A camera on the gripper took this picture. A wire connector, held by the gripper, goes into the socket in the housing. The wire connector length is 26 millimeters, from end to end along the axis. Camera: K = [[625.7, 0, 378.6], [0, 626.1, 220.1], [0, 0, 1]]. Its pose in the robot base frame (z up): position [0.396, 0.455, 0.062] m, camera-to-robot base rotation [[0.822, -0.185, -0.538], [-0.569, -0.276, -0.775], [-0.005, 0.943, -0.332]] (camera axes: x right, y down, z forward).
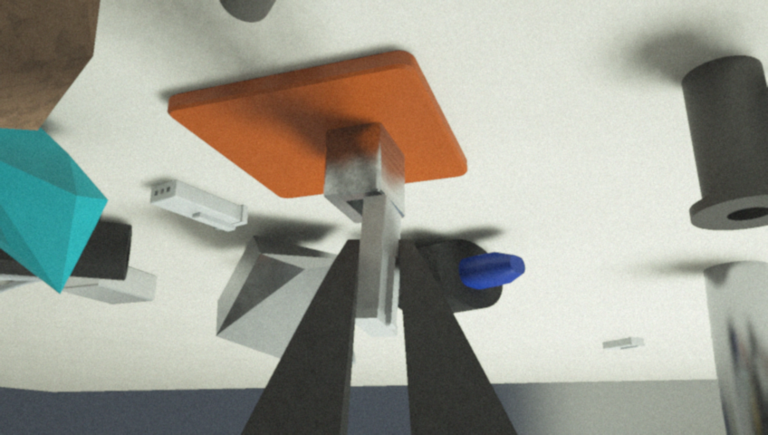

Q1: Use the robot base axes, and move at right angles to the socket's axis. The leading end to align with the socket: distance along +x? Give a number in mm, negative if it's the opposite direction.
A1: -5
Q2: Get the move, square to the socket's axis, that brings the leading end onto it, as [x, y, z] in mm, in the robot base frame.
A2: [-5.0, -0.7, 0.0]
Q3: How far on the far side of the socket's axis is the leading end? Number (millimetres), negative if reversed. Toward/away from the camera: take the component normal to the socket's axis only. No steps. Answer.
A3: -3
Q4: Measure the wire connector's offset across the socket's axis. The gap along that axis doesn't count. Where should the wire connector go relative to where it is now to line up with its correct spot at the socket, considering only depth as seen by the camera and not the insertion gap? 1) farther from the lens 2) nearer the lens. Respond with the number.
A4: 1
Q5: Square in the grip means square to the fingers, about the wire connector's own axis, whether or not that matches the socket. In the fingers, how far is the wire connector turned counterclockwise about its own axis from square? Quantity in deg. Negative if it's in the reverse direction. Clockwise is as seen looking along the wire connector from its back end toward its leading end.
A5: 19
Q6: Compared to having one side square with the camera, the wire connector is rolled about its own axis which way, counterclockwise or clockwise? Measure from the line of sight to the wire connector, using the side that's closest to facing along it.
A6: Counterclockwise
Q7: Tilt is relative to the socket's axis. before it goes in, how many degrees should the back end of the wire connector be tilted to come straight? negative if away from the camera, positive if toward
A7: -7°
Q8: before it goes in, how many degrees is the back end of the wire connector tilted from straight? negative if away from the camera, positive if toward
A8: +7°
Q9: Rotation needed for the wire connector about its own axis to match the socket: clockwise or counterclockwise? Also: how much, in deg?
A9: 0 deg
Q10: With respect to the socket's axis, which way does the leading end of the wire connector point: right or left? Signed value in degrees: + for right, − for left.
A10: 4
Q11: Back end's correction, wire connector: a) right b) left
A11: a
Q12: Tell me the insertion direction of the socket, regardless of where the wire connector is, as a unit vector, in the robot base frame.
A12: [0.00, 0.00, -1.00]
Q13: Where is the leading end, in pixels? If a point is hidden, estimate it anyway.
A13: (383, 206)
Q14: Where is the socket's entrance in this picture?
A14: (365, 208)
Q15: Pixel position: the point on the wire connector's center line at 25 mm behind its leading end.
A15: (374, 322)
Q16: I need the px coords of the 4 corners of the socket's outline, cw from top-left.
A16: (345, 201), (368, 198), (385, 215), (363, 217)
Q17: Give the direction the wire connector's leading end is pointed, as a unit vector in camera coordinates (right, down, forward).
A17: [0.07, -0.90, 0.44]
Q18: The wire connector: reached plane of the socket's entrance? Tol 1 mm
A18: Yes
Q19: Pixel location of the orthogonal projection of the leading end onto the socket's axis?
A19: (365, 212)
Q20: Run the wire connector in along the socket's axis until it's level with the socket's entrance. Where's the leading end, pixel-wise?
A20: (383, 202)
